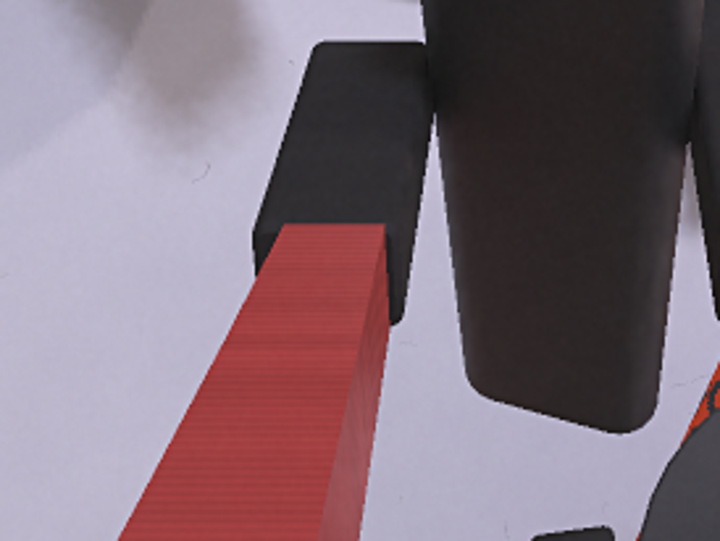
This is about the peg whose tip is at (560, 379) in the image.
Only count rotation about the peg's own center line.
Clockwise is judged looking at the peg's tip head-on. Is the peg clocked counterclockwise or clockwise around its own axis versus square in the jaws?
counterclockwise
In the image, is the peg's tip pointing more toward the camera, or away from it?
away
